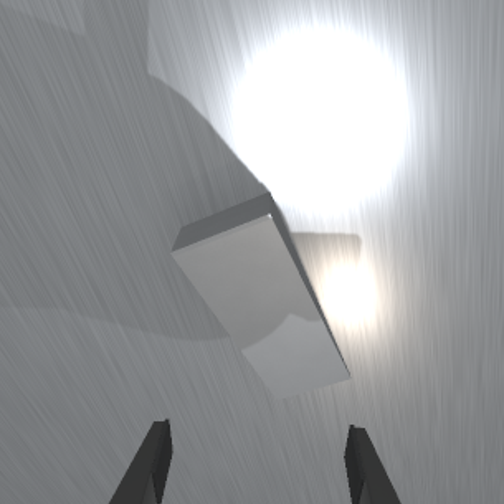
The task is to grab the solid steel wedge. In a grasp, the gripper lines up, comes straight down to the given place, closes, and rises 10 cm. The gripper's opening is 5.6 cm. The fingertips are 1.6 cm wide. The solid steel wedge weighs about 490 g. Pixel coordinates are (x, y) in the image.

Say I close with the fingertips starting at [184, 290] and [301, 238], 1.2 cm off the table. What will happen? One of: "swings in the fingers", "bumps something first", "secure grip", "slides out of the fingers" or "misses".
secure grip
